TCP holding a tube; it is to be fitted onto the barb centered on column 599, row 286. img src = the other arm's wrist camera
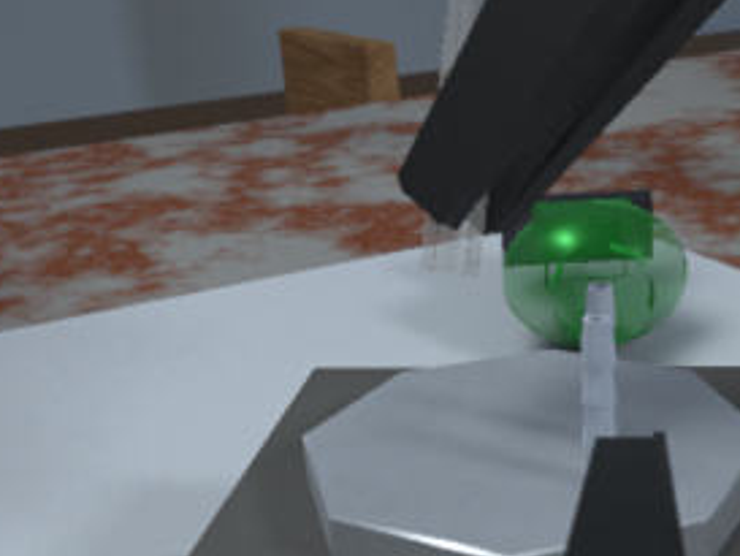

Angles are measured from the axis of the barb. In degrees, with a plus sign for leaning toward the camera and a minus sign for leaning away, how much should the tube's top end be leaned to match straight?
+18°
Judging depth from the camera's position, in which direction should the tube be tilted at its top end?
Toward the camera's position
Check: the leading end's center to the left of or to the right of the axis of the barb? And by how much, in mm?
left, 22.8 mm
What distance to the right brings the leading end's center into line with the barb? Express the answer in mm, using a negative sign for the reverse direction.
+22.8
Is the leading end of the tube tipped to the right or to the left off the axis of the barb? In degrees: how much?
left, 9 degrees
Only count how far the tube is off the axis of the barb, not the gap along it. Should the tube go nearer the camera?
Yes
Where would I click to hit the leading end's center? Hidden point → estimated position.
(449, 273)
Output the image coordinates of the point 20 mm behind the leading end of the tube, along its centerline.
(463, 142)
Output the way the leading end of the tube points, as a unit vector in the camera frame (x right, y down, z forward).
[-0.12, 0.99, 0.08]
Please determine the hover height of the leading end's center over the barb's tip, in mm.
1.6 mm
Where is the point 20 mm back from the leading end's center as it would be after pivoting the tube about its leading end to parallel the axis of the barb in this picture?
(439, 143)
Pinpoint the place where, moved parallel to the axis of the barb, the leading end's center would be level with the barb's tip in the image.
(449, 283)
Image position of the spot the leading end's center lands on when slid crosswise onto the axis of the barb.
(599, 276)
